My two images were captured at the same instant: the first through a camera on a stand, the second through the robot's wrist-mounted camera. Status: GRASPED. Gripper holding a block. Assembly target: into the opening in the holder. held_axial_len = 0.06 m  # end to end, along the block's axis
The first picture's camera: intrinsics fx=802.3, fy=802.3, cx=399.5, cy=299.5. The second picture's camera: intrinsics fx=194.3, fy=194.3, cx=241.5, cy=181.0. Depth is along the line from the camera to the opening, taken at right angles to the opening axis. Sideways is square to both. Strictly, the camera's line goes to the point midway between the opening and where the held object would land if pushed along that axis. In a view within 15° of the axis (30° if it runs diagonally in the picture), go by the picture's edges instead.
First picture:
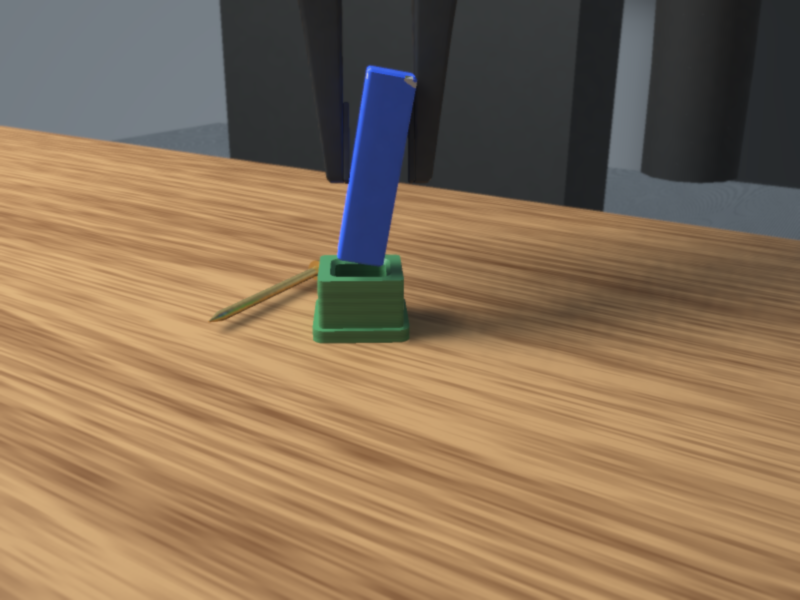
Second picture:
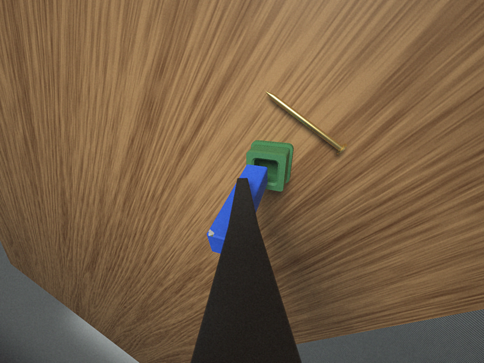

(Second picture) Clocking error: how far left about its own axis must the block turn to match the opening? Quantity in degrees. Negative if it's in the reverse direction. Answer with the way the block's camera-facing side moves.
0
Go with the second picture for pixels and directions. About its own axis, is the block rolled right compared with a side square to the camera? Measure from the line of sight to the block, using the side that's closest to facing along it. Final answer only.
no
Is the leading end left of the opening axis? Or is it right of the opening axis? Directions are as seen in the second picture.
left
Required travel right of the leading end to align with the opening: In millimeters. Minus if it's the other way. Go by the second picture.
3.8
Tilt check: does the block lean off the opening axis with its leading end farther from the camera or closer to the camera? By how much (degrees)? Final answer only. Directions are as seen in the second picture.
9° closer
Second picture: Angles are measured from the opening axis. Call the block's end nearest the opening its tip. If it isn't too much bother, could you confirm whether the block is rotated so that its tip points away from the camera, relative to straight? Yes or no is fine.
No
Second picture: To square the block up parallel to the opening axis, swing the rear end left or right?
left
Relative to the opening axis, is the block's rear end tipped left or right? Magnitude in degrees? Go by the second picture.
5° right
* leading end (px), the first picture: [360, 257]
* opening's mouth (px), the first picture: [360, 267]
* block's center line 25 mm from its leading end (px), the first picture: [372, 182]
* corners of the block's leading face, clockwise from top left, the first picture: [340, 248], [379, 254], [380, 266], [339, 260]
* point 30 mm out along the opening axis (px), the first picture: [359, 178]
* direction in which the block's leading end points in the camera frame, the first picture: [-0.18, 0.93, 0.33]
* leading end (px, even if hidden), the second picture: [257, 173]
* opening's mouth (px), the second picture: [264, 172]
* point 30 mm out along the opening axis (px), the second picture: [251, 194]
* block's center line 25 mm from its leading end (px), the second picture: [245, 198]
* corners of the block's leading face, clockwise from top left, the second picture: [247, 164], [266, 167], [266, 182], [248, 179]
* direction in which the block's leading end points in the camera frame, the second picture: [0.34, -0.61, 0.72]
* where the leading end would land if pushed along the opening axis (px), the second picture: [259, 171]
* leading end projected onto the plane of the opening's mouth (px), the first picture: [360, 271]
